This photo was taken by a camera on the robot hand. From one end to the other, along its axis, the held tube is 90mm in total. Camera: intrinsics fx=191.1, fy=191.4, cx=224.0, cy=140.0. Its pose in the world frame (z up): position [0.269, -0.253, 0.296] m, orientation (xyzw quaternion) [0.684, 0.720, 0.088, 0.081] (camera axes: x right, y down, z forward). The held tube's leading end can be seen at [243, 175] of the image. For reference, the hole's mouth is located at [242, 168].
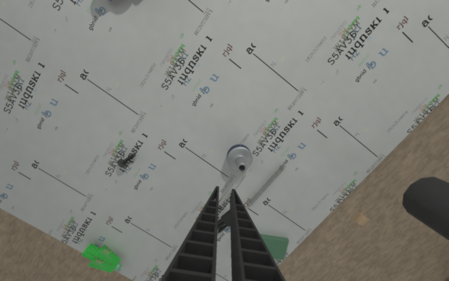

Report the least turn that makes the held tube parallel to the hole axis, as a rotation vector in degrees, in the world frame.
[-20, 4, 0]

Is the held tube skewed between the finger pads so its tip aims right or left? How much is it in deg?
20° right

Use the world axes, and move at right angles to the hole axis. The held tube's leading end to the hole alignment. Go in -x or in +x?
-x

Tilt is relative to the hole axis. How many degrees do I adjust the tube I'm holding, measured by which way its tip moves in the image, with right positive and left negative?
-18°

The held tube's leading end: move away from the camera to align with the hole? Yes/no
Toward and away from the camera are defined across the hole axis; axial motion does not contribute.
No

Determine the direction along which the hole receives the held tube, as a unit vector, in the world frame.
[0.00, 0.00, -1.00]

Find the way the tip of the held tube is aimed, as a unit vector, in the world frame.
[0.06, 0.34, -0.94]

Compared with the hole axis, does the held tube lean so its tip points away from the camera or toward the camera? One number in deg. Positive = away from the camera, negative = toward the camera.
10

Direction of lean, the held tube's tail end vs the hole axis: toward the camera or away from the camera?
Toward

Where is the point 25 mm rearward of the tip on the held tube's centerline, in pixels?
[238, 181]

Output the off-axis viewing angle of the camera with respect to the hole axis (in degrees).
23

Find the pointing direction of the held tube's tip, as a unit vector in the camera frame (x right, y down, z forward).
[0.34, -0.15, 0.93]

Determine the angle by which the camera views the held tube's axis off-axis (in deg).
23

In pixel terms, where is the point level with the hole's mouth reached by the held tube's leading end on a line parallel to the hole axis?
[242, 172]

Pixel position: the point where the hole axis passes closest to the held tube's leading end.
[242, 170]
